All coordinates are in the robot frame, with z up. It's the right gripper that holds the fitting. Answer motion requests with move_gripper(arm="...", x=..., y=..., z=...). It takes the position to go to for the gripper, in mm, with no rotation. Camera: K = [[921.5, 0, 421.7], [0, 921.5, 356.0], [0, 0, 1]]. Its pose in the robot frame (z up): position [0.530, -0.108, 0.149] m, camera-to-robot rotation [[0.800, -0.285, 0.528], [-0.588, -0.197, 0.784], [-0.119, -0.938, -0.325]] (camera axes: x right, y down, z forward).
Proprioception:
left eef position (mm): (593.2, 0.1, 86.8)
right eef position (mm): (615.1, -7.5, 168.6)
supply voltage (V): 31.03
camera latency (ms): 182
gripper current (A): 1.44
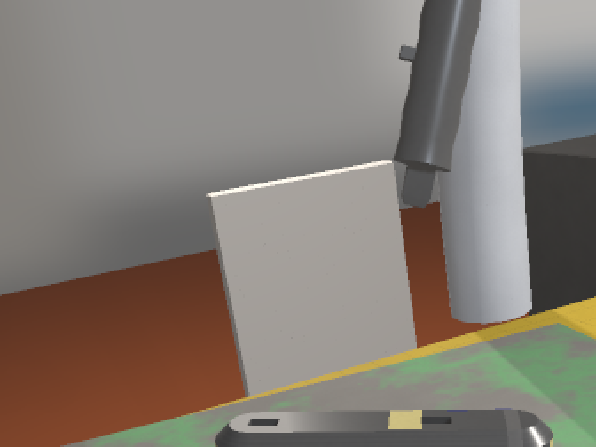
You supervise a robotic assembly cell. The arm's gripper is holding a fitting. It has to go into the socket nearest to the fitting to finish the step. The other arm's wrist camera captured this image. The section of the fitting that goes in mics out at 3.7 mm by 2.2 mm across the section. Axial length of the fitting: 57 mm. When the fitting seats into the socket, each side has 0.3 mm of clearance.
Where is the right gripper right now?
(615.1, -7.5, 168.6)
